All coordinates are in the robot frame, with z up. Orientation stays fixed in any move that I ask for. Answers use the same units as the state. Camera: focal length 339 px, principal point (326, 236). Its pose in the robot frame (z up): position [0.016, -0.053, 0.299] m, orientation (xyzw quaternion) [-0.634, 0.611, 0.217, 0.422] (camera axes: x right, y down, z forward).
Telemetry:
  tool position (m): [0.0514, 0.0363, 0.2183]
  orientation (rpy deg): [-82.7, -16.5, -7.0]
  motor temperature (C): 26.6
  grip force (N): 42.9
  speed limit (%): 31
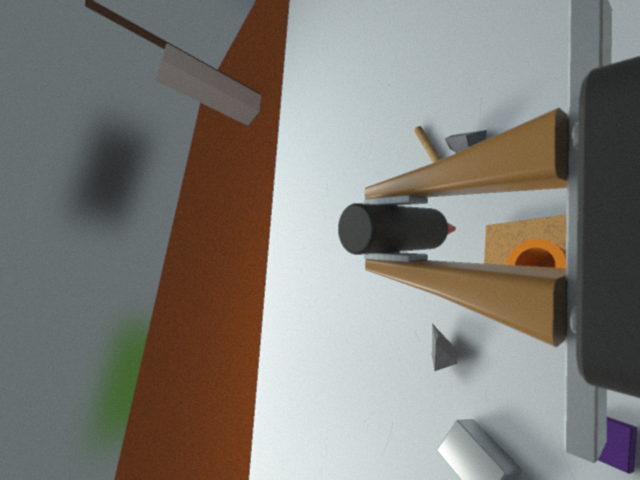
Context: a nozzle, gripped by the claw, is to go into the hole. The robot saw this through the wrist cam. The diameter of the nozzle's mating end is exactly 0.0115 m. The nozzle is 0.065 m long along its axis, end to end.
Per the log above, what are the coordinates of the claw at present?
[0.0514, 0.0363, 0.2183]
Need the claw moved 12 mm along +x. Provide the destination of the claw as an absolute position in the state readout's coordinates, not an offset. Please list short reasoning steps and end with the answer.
Now at [0.0514, 0.0363, 0.2183]
Move by [0.0120, 0.0000, 0.0000]
x: 0.0514 + 0.0120 = 0.0634
y: 0.0363 + 0.0000 = 0.0363
z: 0.2183 + 0.0000 = 0.2183
Answer: [0.0634, 0.0363, 0.2183]
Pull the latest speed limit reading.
31%
